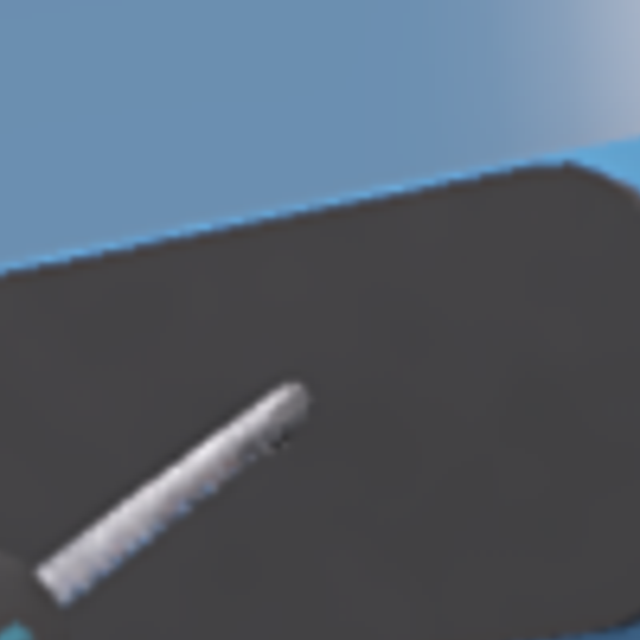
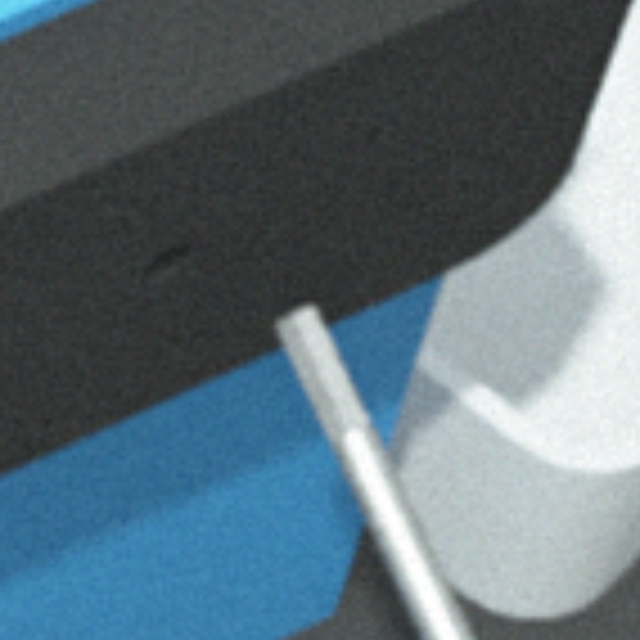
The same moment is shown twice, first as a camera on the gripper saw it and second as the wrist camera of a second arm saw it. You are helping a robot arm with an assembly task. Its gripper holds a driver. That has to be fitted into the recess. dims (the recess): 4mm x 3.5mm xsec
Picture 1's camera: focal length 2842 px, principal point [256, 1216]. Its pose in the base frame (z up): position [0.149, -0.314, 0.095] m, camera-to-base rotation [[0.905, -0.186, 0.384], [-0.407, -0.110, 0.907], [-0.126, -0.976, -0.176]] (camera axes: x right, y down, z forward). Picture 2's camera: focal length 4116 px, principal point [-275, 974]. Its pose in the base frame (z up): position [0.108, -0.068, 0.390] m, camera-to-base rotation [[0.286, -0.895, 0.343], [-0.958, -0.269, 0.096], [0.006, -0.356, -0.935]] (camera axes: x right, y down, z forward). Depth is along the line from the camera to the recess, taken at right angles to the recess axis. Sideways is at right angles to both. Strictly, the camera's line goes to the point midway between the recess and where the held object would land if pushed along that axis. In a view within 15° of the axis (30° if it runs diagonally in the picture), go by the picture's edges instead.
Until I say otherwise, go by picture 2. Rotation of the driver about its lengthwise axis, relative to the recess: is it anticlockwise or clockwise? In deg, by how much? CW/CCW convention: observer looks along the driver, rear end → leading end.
Unclear from this view: somewhere between 27.0 degrees clockwise and 15.0 degrees anticlockwise. A closer look or another angle would help.
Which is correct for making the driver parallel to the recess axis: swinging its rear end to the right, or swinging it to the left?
Right
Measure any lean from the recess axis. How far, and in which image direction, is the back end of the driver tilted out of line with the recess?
6.7° to the left
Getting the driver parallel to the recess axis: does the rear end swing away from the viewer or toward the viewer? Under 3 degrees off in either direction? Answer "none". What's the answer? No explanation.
Toward
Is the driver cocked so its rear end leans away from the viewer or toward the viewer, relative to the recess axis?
Away
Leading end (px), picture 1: [295, 401]
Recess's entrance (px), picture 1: [272, 428]
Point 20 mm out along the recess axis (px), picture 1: [191, 420]
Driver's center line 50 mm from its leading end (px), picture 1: [91, 557]
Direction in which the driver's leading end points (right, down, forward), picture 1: [0.34, -0.48, 0.81]
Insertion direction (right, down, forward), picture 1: [0.37, -0.21, 0.90]
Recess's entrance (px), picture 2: [167, 264]
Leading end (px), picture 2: [294, 314]
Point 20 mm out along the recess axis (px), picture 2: [300, 477]
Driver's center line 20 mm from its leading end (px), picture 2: [409, 557]
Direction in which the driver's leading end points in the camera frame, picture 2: [-0.42, -0.91, 0.04]
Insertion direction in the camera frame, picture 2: [-0.45, -0.83, 0.31]
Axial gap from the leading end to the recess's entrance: 8.5 mm
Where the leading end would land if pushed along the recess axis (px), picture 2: [238, 225]
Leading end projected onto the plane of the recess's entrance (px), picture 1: [327, 405]
